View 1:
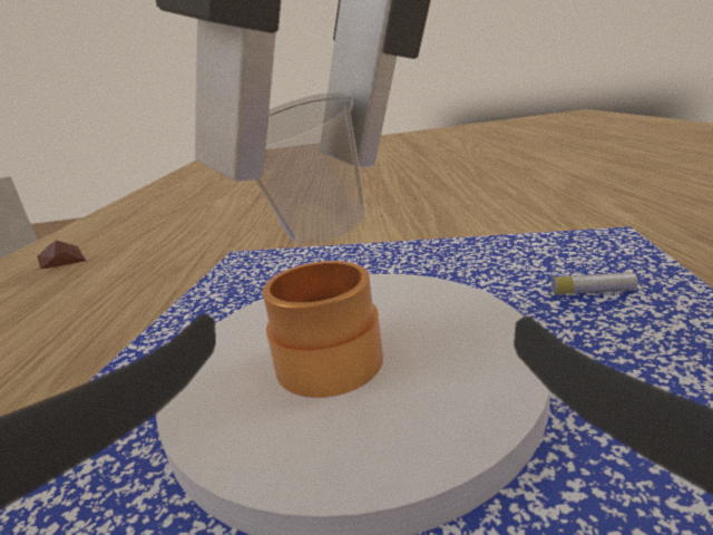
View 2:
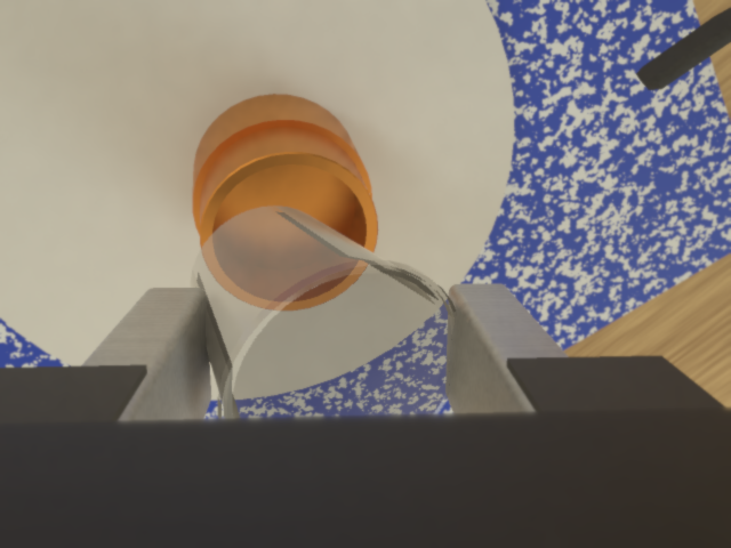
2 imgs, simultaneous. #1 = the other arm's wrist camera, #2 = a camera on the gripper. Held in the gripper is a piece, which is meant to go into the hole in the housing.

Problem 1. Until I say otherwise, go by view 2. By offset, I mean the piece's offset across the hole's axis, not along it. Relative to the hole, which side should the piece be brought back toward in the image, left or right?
Right
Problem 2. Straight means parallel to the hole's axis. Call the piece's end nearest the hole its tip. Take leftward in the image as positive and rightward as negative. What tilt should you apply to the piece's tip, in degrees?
-16.3°
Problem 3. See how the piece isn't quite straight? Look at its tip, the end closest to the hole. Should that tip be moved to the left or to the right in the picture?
Right
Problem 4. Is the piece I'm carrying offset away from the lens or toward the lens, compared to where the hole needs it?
It's offset toward the lens.
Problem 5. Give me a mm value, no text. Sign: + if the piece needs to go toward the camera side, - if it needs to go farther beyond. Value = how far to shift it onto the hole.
-4
